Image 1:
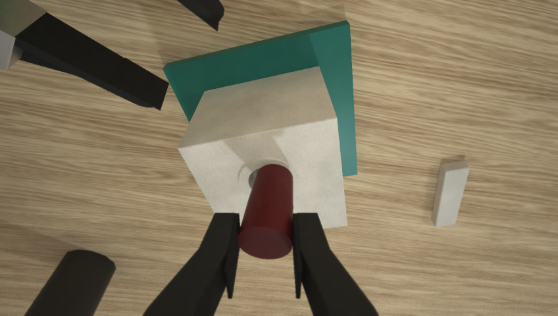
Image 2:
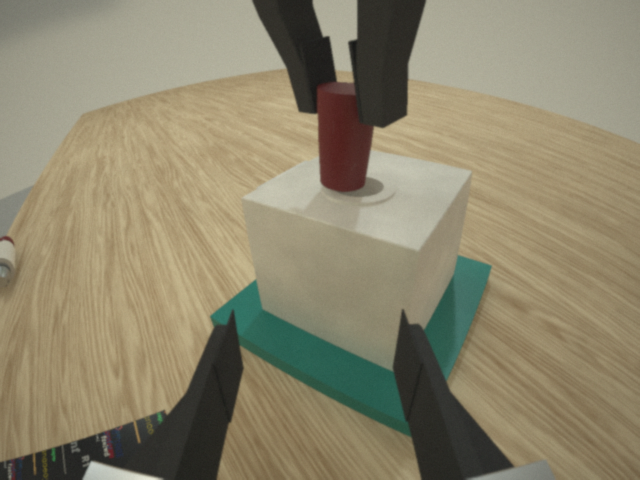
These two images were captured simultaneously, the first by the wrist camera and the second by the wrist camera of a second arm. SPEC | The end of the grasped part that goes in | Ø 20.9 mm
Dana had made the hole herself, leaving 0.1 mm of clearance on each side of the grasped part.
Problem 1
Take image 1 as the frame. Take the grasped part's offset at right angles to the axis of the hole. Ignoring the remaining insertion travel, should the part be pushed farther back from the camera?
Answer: Yes.

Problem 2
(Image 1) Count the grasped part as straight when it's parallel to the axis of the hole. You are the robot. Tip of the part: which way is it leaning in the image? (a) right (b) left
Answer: a

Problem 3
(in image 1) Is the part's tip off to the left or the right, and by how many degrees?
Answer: The right, 6°

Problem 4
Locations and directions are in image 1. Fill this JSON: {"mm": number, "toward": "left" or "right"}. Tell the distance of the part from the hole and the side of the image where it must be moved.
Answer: {"mm": 3.4, "toward": "left"}

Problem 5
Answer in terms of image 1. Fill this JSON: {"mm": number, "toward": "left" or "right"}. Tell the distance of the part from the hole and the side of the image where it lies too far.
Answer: {"mm": 3.4, "toward": "right"}

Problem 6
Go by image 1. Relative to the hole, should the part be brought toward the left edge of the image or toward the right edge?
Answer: It should be brought toward the left edge.
